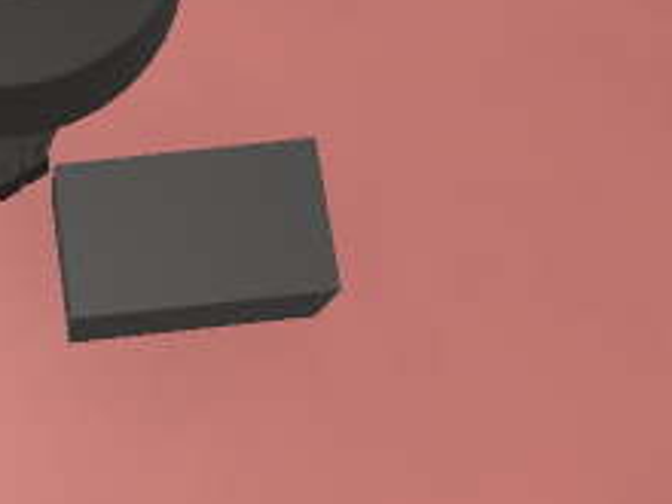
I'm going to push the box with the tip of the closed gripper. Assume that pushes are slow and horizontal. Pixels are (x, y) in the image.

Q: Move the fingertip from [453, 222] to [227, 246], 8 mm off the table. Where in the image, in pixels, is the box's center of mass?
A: [188, 242]

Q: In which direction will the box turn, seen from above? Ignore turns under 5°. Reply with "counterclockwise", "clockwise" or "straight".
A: straight
